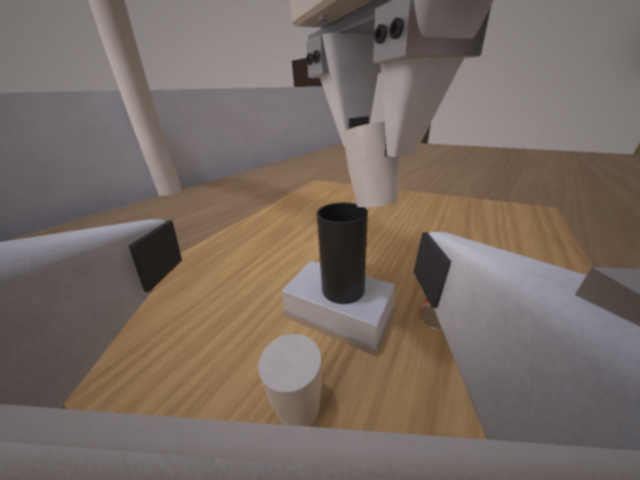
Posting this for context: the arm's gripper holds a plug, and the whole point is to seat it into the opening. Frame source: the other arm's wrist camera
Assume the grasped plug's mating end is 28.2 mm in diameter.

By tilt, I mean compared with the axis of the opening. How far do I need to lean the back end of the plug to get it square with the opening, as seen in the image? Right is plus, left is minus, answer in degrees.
7°

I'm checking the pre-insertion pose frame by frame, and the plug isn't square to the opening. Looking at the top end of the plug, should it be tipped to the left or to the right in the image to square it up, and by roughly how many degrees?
To the right, about 7°

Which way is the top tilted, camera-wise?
Away from the camera.

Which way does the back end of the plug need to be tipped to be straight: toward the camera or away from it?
The back end needs to be tipped toward the camera.
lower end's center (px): (376, 203)
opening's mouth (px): (342, 211)
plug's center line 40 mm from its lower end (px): (370, 131)
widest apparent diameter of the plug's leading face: 41 px
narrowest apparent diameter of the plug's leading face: 5 px
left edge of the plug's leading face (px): (357, 205)
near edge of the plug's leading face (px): (377, 206)
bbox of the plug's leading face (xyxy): [357, 199, 397, 207]
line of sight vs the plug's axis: 82°
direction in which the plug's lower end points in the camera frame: [0.15, 0.96, 0.22]
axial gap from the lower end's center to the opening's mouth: 6 mm
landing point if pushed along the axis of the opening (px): (376, 212)
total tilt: 16°
